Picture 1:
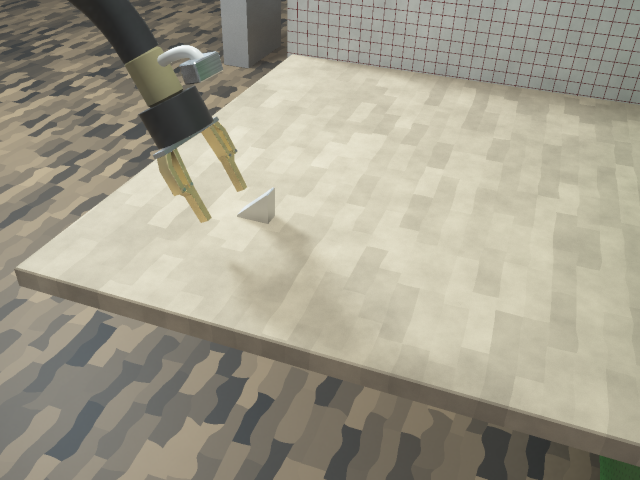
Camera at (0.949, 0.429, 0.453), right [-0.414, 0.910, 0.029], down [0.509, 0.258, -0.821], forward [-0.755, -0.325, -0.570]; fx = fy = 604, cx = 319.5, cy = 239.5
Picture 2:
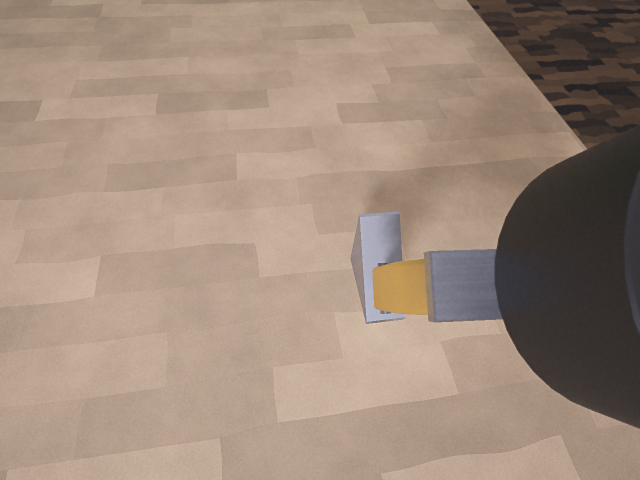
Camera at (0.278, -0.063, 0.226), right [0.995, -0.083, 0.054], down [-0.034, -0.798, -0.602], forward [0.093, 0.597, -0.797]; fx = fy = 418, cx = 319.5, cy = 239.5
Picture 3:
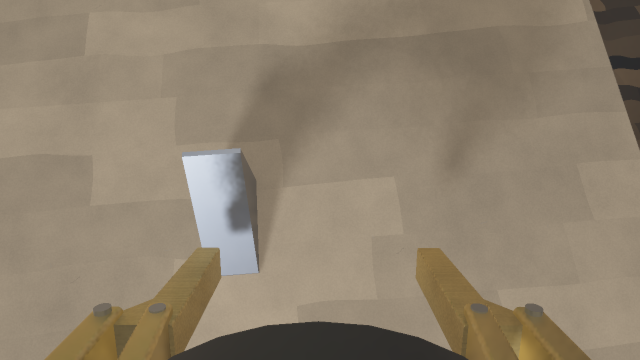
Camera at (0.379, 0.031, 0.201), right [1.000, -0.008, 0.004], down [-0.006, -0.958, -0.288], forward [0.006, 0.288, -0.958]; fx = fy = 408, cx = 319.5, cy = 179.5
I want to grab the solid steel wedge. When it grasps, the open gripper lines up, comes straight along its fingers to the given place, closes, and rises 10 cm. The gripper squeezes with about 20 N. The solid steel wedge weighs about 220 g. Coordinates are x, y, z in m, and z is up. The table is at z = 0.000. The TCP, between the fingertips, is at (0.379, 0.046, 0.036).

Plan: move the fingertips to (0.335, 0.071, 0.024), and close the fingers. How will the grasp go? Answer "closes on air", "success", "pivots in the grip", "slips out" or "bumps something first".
success
